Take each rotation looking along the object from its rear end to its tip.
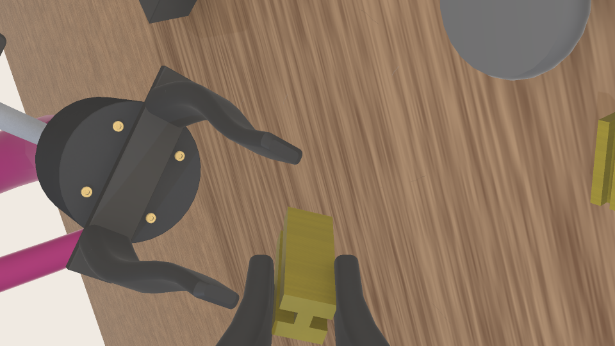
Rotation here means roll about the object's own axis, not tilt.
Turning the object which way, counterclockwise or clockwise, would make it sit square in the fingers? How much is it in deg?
Counterclockwise, 16°
